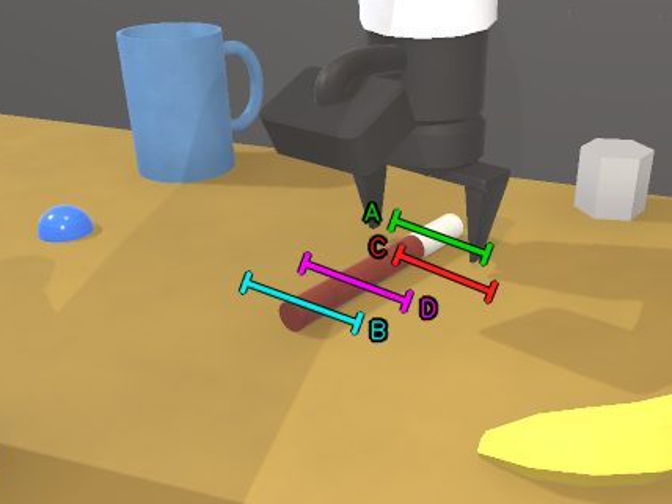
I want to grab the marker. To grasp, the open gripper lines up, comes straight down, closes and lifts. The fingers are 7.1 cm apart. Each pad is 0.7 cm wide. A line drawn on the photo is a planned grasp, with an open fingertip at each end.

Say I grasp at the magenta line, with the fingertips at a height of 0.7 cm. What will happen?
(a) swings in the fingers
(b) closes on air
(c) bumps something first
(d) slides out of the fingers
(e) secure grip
e
